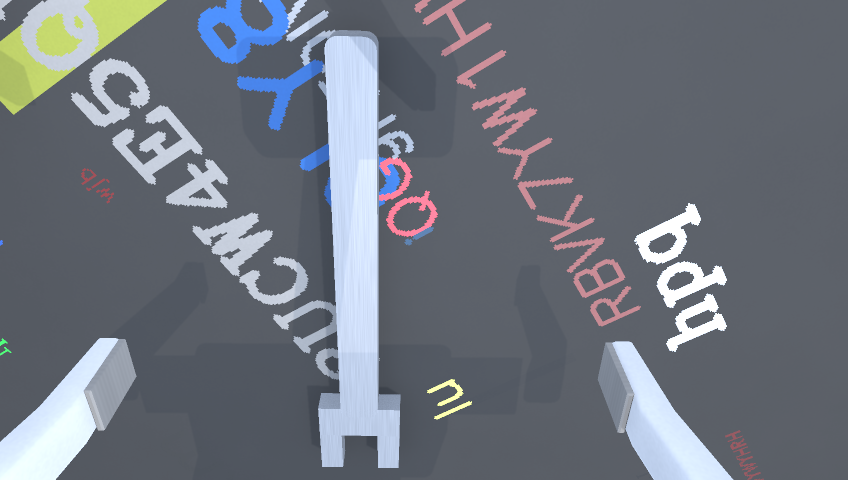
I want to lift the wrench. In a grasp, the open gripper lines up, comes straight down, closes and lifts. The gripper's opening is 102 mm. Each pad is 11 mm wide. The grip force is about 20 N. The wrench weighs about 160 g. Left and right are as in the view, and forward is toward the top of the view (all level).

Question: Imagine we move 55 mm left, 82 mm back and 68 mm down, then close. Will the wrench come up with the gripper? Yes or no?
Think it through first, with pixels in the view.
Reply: Open fingertips: (112, 405) and (379, 407)
Their height above the table: 2 mm
Way in: a finger hits the wrench at (379, 428).
Answer: No

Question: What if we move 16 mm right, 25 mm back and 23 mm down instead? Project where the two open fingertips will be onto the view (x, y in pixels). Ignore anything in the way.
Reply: (249, 372) and (624, 374)

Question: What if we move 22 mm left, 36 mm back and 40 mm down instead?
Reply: (143, 361) and (478, 363)

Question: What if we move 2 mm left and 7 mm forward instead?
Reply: (116, 333) and (598, 336)

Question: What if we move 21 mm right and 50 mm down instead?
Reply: (275, 242) and (626, 246)

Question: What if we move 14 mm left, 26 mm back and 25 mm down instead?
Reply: (141, 368) and (512, 370)

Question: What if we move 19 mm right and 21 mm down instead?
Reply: (245, 300) and (655, 304)
